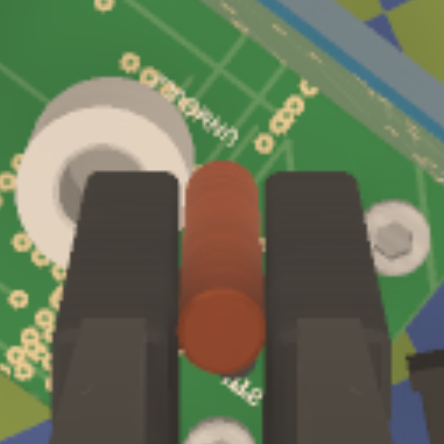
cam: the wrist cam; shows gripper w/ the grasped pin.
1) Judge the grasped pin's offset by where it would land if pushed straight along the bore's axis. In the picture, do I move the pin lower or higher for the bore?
Move it lower in the picture.
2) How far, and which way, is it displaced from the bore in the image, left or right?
9 mm right
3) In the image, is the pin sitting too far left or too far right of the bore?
Right
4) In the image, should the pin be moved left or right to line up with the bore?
Left
